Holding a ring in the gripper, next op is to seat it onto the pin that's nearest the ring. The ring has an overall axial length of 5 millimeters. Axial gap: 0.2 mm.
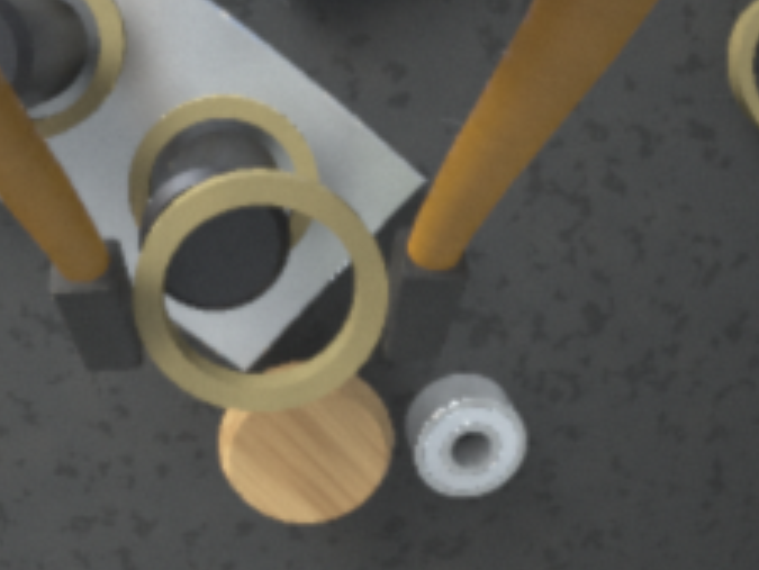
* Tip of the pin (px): [213, 244]

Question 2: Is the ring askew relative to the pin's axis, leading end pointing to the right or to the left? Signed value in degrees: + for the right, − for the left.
0
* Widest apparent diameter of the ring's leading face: 245 px
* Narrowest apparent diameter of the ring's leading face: 226 px
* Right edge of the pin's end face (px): [279, 248]
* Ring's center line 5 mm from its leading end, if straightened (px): [260, 299]

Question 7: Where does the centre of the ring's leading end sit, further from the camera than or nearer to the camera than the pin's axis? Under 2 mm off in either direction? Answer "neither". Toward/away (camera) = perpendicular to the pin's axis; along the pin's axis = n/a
Further

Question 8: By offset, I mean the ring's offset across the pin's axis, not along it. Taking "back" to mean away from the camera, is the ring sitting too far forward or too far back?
too far back
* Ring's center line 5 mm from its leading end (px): [260, 299]
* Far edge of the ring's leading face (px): [253, 396]
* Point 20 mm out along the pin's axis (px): [207, 287]
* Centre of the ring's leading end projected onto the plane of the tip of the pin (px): [259, 288]
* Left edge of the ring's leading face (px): [137, 284]
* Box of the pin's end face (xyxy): [148, 182, 279, 304]
